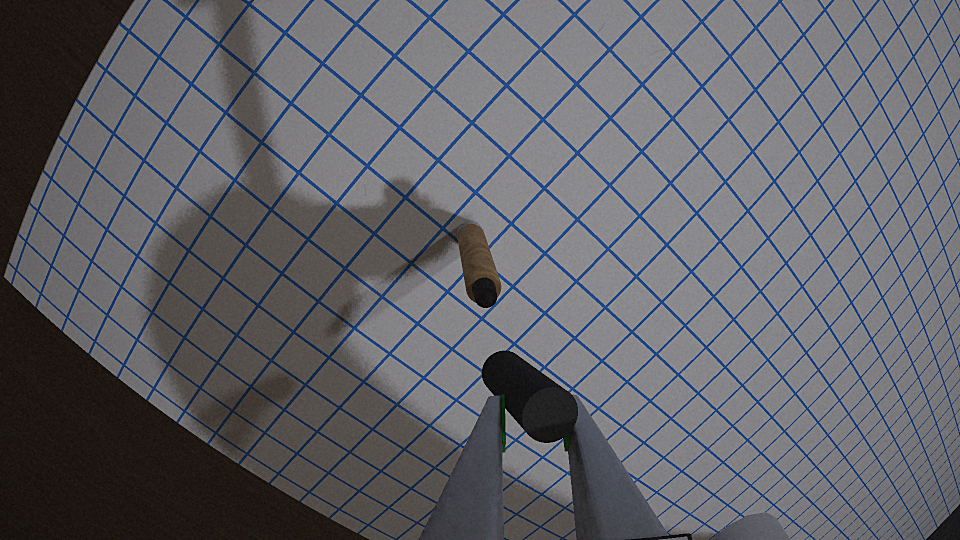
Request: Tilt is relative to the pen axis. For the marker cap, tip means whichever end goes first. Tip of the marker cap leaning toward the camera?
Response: No

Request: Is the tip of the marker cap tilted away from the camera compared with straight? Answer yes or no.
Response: yes

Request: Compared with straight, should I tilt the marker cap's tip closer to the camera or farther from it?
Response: Closer to the camera.

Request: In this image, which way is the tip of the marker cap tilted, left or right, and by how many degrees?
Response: Left, 10.8 degrees

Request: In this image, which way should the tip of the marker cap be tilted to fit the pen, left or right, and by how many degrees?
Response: Right, 10.8 degrees

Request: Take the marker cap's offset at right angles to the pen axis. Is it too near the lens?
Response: No

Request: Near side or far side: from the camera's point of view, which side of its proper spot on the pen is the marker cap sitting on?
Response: Far side
